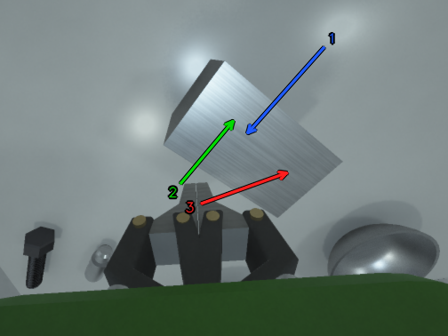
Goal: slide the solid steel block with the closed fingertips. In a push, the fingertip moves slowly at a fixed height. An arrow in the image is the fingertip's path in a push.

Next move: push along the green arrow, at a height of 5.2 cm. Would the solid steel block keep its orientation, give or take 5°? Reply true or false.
false
